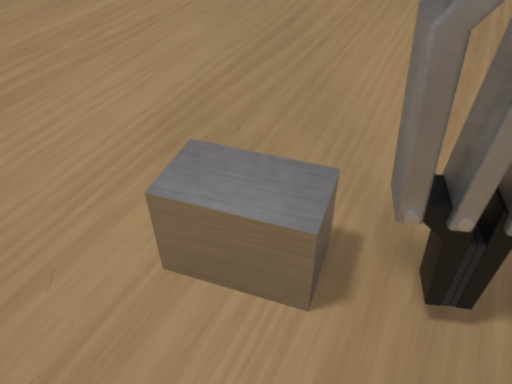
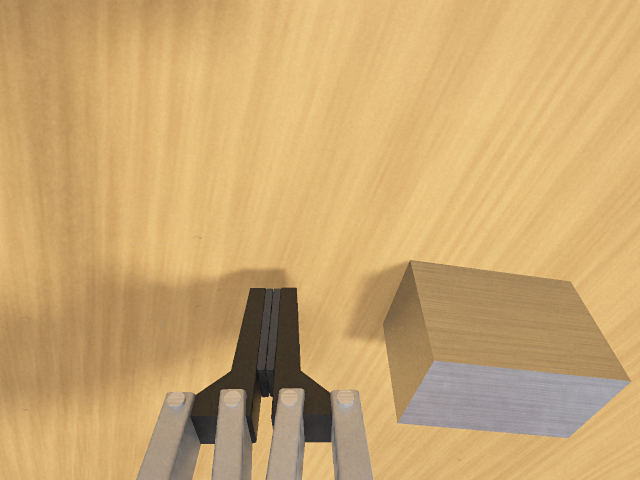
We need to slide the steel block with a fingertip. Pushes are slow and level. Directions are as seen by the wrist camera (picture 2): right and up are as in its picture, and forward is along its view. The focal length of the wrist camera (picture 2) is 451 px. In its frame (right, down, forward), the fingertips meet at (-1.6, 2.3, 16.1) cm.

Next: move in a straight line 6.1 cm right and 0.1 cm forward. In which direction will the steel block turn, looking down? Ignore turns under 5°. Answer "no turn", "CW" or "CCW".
CW

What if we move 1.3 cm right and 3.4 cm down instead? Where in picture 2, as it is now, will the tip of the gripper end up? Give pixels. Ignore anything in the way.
(312, 398)
